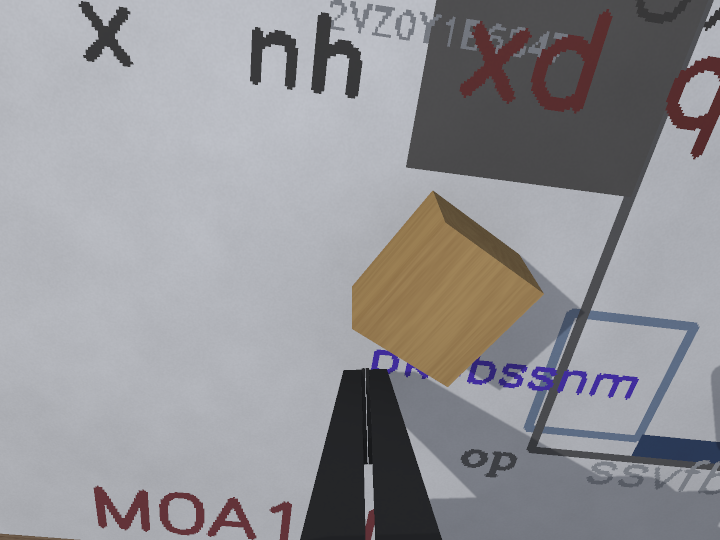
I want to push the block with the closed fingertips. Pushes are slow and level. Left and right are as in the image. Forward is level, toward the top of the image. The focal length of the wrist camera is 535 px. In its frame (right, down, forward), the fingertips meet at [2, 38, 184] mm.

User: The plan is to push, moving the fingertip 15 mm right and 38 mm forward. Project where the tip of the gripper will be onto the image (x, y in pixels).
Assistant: [414, 284]

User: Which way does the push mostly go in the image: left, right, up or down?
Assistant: up

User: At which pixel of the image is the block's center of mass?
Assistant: [440, 289]

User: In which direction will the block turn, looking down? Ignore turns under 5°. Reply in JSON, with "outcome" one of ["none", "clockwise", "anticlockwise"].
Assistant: {"outcome": "clockwise"}
